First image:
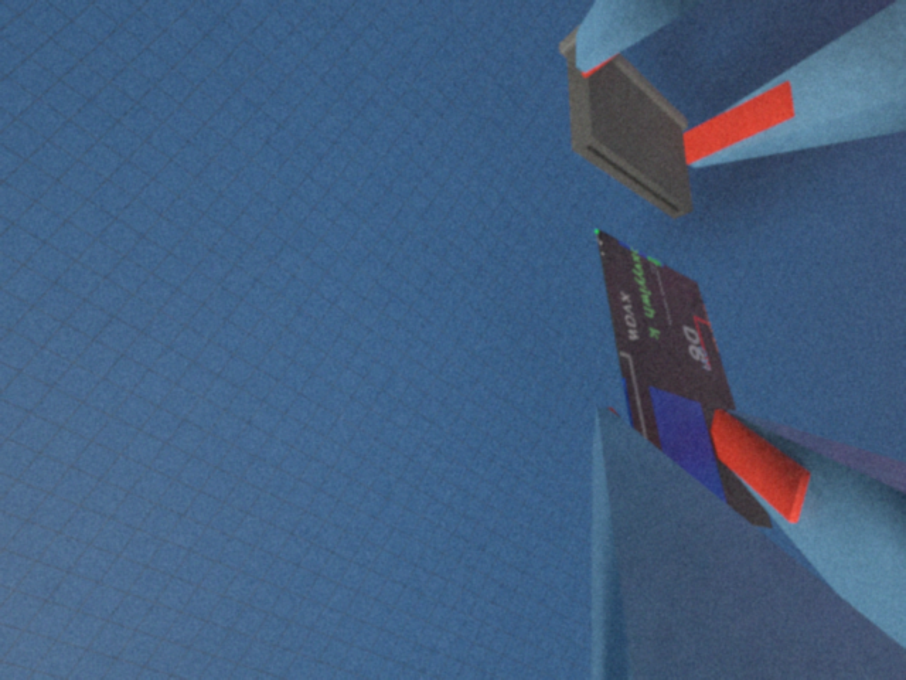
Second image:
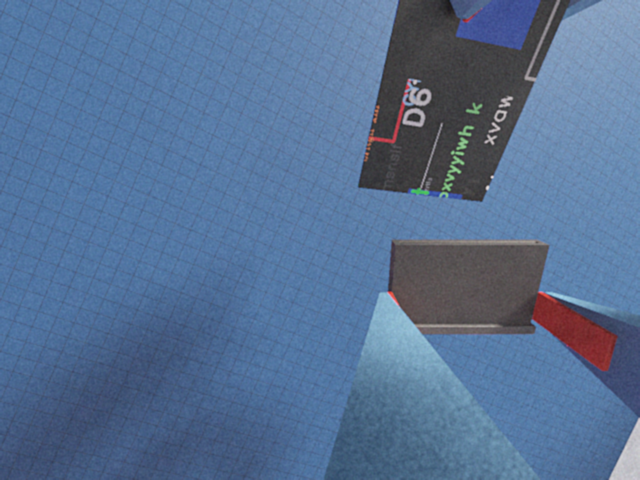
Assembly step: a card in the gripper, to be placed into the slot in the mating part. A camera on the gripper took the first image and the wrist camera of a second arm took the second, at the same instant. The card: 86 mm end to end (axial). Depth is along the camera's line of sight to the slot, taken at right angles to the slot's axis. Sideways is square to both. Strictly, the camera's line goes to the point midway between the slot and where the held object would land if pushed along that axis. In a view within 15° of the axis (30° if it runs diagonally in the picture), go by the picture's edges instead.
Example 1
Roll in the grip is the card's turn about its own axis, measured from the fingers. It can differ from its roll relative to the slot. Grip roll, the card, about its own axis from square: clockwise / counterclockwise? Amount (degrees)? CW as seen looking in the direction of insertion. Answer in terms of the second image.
31° clockwise
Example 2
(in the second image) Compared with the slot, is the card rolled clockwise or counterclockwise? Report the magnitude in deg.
6° counterclockwise
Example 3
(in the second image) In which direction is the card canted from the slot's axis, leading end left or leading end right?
Left
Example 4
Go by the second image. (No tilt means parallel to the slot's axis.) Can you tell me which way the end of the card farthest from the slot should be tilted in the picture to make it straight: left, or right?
Left
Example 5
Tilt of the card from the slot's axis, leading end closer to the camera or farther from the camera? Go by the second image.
Farther
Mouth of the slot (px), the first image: (639, 183)
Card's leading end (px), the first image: (650, 257)
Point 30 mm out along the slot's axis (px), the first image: (647, 269)
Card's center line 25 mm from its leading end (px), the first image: (665, 318)
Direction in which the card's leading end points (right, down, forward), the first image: [0.03, -0.88, 0.48]
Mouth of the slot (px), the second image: (468, 242)
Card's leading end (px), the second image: (421, 194)
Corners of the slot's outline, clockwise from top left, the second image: (401, 241), (533, 241), (536, 242), (402, 242)
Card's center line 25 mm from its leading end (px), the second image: (443, 130)
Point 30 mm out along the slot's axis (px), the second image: (480, 164)
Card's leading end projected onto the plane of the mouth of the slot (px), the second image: (417, 236)
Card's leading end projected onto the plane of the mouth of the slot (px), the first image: (645, 212)
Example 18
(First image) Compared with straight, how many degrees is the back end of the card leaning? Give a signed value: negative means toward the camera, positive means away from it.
-13°
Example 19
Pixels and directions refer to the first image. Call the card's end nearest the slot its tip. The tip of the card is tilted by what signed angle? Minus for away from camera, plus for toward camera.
-13°
